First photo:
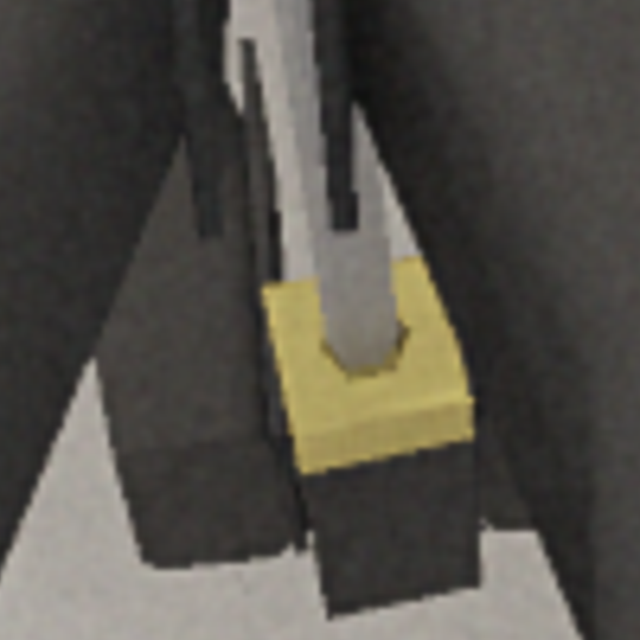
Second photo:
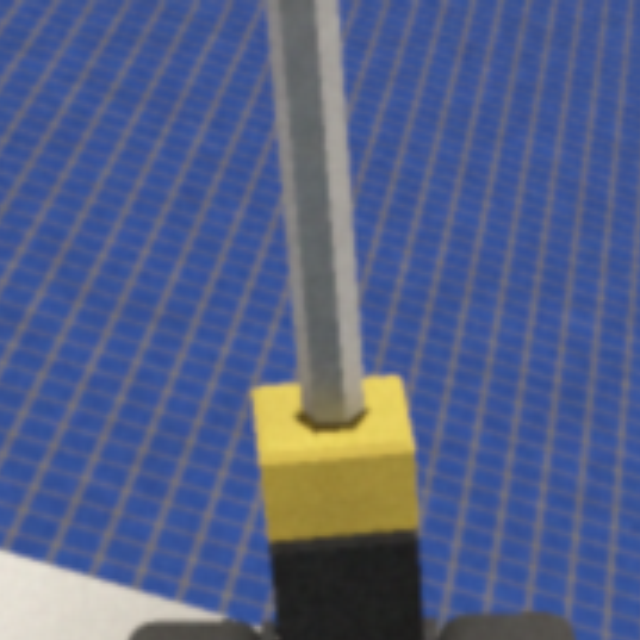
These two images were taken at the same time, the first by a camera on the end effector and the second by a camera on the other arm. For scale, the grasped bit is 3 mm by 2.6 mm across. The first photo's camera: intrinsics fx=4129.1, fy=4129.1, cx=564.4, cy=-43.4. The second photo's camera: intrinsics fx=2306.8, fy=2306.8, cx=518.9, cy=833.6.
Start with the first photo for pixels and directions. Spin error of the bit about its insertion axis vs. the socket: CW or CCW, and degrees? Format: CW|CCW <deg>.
CW 10.3
